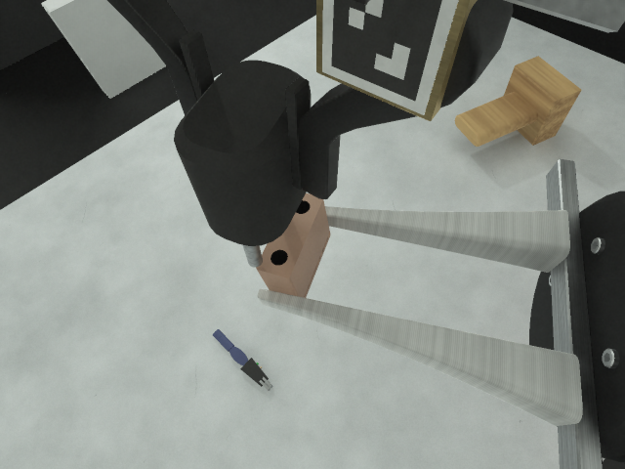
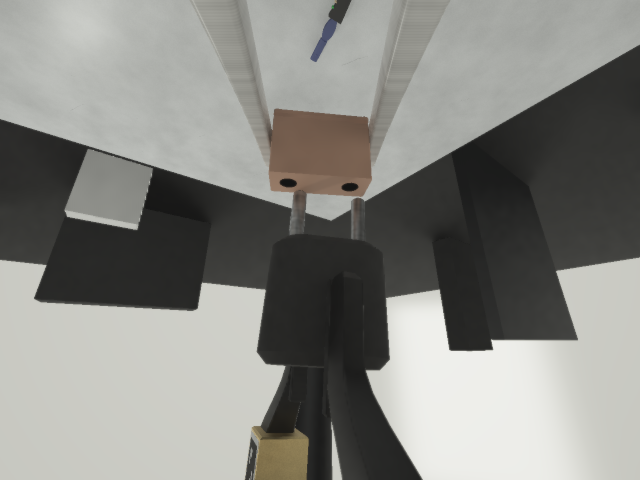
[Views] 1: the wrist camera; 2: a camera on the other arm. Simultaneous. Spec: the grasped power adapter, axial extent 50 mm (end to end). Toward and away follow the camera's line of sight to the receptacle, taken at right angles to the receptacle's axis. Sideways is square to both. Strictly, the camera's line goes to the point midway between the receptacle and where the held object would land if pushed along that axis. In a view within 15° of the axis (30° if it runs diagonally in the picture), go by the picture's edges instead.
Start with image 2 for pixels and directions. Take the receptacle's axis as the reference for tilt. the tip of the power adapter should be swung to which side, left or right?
left
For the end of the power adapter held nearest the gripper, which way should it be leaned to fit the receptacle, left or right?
right
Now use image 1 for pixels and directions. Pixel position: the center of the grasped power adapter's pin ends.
[269, 236]
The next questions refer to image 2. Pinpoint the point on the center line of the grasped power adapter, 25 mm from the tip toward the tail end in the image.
[326, 269]
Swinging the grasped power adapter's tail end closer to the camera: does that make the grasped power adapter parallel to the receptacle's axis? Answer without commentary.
no
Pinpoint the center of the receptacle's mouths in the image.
[319, 185]
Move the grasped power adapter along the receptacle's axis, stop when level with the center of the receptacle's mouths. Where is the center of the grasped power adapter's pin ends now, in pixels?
[329, 194]
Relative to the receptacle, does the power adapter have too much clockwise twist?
Yes.
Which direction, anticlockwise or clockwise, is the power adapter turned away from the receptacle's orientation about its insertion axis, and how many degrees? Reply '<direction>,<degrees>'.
clockwise,2
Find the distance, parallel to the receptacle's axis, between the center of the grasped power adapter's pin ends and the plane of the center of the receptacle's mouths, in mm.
0.9 mm
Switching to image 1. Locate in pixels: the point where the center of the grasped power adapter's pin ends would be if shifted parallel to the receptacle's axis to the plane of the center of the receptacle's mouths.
[270, 237]
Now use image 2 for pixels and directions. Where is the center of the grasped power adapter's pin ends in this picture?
[329, 197]
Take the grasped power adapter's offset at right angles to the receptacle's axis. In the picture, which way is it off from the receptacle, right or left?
right
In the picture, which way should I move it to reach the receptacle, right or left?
left
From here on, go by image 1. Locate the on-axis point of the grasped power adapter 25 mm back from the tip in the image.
[259, 184]
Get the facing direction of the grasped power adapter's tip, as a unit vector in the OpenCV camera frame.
[0.00, 0.52, 0.85]
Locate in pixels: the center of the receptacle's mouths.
[290, 231]
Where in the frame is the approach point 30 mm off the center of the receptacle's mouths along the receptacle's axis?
[267, 166]
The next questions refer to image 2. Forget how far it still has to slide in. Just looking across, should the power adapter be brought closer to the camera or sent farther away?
closer
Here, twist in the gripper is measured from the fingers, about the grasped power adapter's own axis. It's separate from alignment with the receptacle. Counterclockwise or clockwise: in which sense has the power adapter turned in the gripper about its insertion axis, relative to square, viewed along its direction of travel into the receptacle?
Counterclockwise
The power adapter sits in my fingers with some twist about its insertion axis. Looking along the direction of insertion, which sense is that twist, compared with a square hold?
Counterclockwise
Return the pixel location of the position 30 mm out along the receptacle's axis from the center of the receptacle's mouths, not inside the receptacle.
[318, 282]
